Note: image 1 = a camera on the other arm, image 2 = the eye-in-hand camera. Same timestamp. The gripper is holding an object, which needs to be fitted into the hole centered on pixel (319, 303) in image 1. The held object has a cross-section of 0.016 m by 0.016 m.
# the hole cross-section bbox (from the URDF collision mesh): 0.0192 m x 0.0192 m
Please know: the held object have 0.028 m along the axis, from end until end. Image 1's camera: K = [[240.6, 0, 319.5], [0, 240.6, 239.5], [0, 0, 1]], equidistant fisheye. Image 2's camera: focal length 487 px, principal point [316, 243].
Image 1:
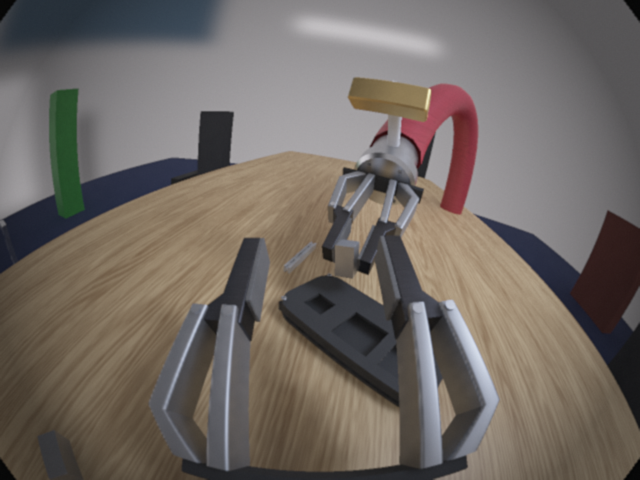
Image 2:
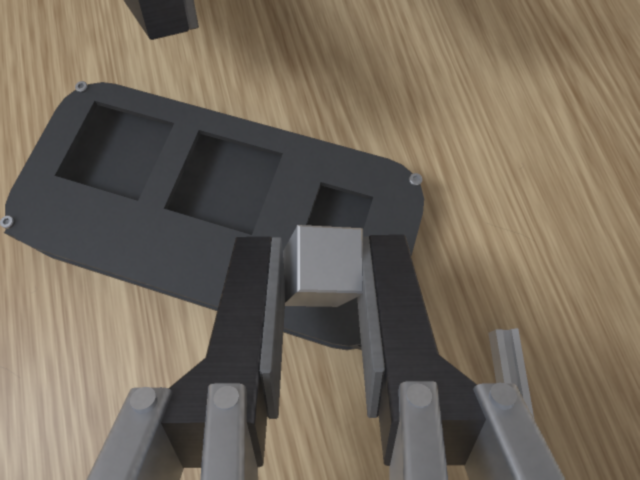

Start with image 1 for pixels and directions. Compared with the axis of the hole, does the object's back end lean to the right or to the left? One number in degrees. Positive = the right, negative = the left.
-10
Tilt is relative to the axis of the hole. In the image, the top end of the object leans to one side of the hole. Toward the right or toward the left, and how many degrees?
Toward the left, 10°
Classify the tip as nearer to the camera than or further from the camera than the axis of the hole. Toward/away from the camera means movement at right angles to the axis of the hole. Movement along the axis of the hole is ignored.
Further
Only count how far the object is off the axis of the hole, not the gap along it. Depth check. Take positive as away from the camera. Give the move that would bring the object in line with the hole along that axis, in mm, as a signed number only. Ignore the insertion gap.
-24
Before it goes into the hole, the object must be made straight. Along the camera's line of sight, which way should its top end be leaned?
Toward the camera
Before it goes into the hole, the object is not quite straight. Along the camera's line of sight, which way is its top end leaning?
Away from the camera
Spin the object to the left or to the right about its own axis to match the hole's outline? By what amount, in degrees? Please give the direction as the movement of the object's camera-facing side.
Left, 18°
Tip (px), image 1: [346, 273]
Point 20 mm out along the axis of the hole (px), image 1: [323, 284]
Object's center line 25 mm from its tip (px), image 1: [347, 246]
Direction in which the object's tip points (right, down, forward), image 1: [0.01, 0.95, 0.30]
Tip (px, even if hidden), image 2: [309, 279]
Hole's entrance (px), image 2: [339, 213]
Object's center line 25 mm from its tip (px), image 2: [328, 261]
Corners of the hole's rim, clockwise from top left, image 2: [320, 181], [373, 196], [358, 246], [303, 230]
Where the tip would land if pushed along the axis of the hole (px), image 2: [311, 292]
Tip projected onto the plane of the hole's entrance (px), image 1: [342, 290]
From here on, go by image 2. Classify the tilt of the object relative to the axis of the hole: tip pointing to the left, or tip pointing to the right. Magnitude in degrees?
Left, 12°
